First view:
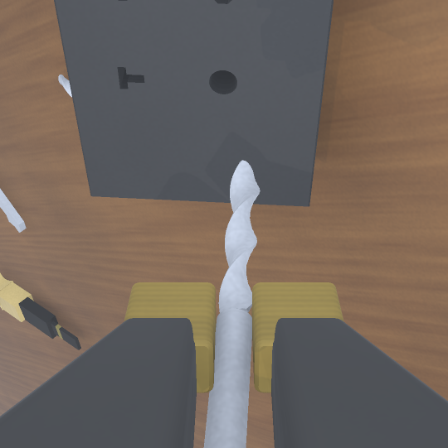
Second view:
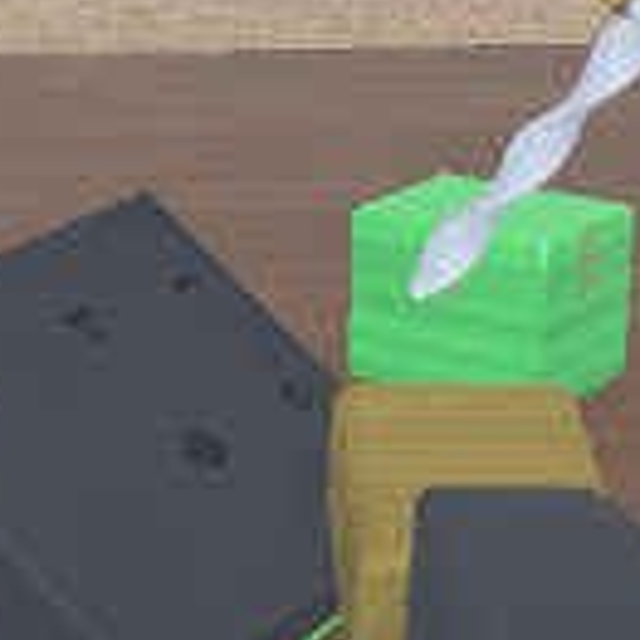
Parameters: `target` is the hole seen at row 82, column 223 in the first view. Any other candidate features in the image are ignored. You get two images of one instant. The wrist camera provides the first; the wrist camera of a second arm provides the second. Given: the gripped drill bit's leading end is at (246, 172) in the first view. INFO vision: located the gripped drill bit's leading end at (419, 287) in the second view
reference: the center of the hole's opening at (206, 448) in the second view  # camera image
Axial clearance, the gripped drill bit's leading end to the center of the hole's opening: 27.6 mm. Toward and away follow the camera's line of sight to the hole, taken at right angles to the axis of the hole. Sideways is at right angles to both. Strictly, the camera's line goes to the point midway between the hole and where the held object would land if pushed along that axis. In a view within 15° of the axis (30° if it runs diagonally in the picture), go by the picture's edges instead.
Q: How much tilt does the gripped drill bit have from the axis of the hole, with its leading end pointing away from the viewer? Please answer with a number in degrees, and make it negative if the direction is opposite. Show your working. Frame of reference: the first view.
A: Leading end at (246, 172)
30 mm back along its center line: (235, 310)
If it were straight, that would be at (235, 324)
The difference has a component of 13.3 px toward the viewer
At about 4.61 px/mm, that's 13.3 / 4.61 = 2.9 mm
Its back end leans asin(2.9 / 30) = 6° that way, so its leading end points away from the viewer
=> 6
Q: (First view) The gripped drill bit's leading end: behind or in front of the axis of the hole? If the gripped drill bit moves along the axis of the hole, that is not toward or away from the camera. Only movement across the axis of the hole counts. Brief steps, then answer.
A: The first view: leading end at (246, 172), hole at (223, 82)
The second view: leading end at (419, 287), hole at (206, 448)
Let g be the gap along the axis, d the offset away from the first view's camera, and s the offset to the right in the first view
s ≈ 5.3 mm
In the first view it looks 13.1 mm out along the axis: 0.58 g + 0.81 d - 0.03 s = 13.1
In the second view it looks 23.5 mm out along the axis: 0.81 g - 0.57 d - 0.16 s = 23.5
Solving: g = 27.6 mm, d = -3.4 mm
=> in front
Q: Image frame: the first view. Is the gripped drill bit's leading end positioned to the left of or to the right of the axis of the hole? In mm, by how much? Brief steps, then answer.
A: Leading end at (246, 172), hole at (223, 82)
Gap along the axis ≈ 27.6 mm
Pushed straight in, it lands at (254, 68)
Its miss has a component of 29.4 px to the right
Scale that way ≈ 5.52 px/mm
Offset = 29.4 / 5.52 = 5.3 mm
=> right, 5.3 mm
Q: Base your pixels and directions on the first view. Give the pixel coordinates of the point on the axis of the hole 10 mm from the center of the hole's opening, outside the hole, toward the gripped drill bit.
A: (219, 116)
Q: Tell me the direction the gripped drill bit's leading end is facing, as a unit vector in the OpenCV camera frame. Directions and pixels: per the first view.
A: [0.06, -0.71, 0.70]
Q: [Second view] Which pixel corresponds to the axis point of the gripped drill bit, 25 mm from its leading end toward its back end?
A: (596, 82)
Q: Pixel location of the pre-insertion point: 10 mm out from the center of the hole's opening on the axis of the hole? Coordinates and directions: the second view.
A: (259, 382)
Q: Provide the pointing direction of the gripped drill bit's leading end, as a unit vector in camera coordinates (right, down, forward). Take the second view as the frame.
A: [-0.54, 0.67, 0.52]
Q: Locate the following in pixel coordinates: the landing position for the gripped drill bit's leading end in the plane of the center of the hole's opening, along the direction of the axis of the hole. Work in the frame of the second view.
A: (262, 478)
